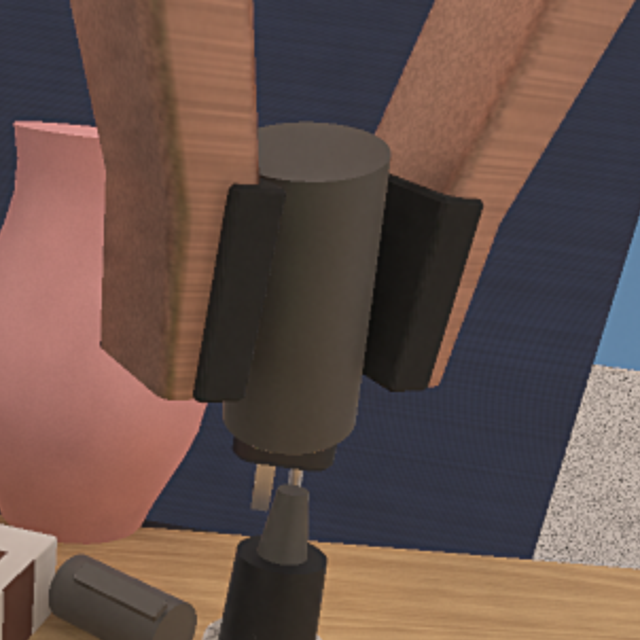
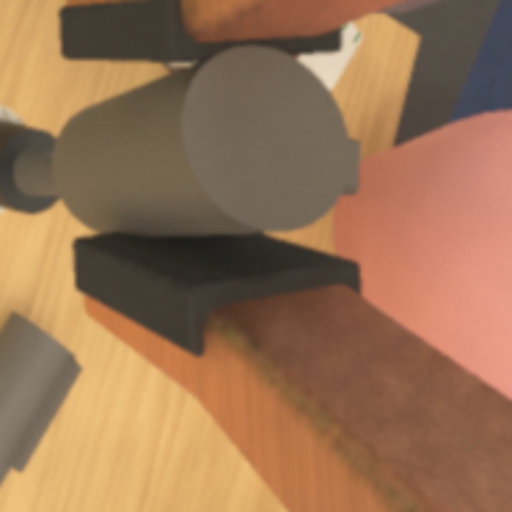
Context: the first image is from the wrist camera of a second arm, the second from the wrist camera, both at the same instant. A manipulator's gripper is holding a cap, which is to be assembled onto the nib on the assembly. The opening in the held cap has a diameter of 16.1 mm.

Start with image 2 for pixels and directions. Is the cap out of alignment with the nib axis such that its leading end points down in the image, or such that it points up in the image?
Down
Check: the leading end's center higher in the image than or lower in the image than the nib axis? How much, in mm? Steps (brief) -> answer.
Leading end at (113, 168), nib at (70, 180)
Gap along the axis ≈ 11.4 mm
Pushed straight on, it lands at (67, 158)
Its miss has a component of 20.5 px up in the image
Scale that way ≈ 6.66 px/mm
Offset = 20.5 / 6.66 = 3.1 mm
Final answer: Higher, 3.1 mm
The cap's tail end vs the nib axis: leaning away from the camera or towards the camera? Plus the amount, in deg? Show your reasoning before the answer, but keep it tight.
Leading end at (113, 168)
30 mm back along its center line: (234, 142)
If it were straight, that would be at (287, 205)
The difference has a component of 52.1 px towards the camera
At about 7.16 px/mm, that's 52.1 / 7.16 = 7.3 mm
Its tail end leans asin(7.3 / 30) = 14° that way, so its leading end points away from the camera
Final answer: Towards, 14°
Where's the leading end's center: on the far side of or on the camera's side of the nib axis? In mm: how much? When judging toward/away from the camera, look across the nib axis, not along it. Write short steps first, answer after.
Image 2: leading end at (113, 168), nib at (70, 180)
Image 1: leading end at (288, 416), nib at (293, 490)
Let g be the gap along the axis, d the offset away from image 2's camera, and s the offset downward in image 2
s ≈ -3.1 mm
In image 2 it looks 5.5 mm out along the axis: 0.57 g + 0.82 d + 0.02 s = 5.5
In image 1 it looks 9.9 mm out along the axis: 0.94 g + 0.32 d + 0.13 s = 9.9
Solving: g = 11.3 mm, d = -1.1 mm
Final answer: Camera's side, 1.1 mm
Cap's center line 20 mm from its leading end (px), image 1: (299, 280)
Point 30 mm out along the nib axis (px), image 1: (331, 278)
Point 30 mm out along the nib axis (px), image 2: (213, 216)
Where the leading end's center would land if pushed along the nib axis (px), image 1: (275, 492)
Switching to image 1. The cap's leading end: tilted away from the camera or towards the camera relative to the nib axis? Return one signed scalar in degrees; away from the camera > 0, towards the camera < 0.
+17
